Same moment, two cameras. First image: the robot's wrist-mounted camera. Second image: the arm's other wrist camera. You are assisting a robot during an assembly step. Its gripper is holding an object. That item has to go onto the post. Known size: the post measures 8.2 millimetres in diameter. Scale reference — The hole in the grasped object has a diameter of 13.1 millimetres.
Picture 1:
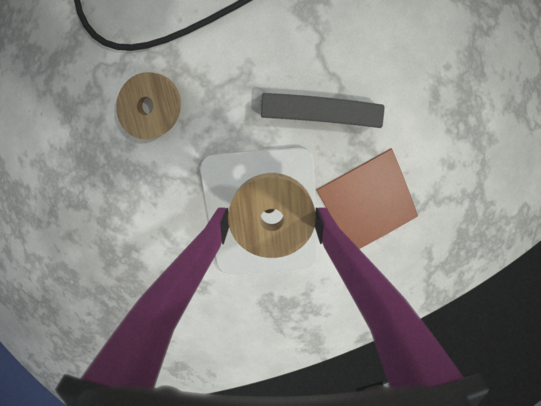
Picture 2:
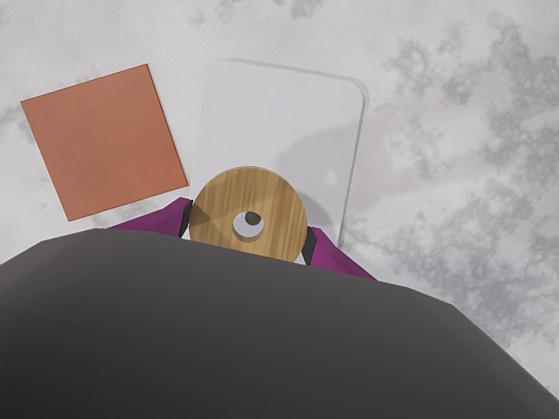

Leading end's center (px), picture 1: (271, 213)
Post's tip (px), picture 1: (268, 207)
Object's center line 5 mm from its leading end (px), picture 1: (271, 216)
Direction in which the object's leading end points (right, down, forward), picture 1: [0.00, -0.35, 0.94]
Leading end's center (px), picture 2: (248, 222)
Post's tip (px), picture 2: (253, 217)
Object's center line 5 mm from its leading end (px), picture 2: (248, 224)
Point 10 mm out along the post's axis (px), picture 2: (253, 222)
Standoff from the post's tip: 9.8 mm
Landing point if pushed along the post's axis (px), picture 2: (248, 217)
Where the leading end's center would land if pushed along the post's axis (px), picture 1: (271, 207)

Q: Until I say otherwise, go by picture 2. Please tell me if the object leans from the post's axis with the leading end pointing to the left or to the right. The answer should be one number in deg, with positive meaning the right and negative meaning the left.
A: 0

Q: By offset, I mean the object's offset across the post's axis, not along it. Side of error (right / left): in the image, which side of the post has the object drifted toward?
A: Left

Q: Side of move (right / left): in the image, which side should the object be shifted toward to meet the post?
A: Right
